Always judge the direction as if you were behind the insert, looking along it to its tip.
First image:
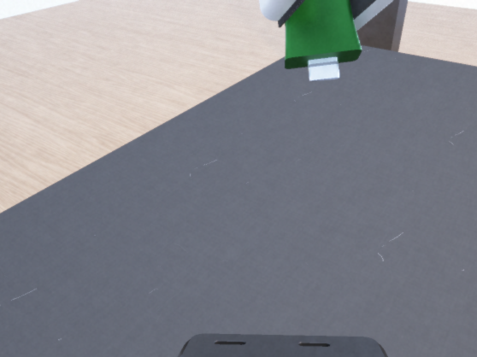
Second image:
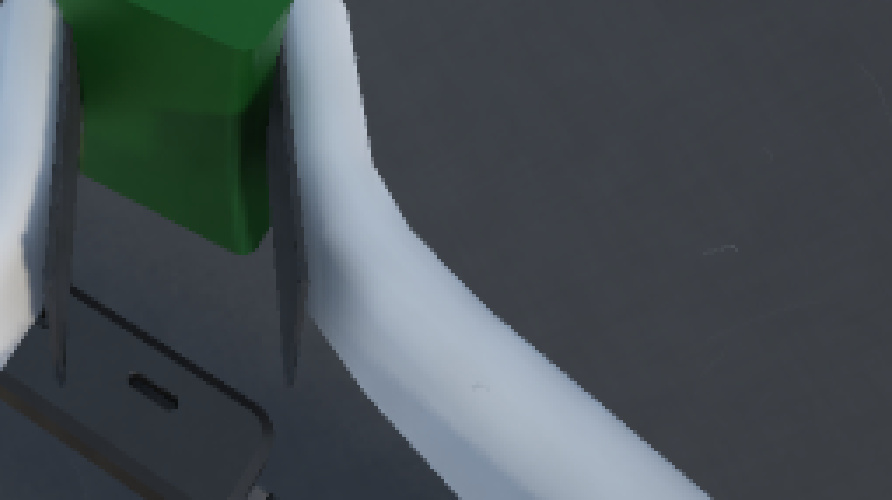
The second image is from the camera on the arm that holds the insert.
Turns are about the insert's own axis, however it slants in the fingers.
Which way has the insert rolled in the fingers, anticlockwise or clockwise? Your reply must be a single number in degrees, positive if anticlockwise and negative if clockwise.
-32
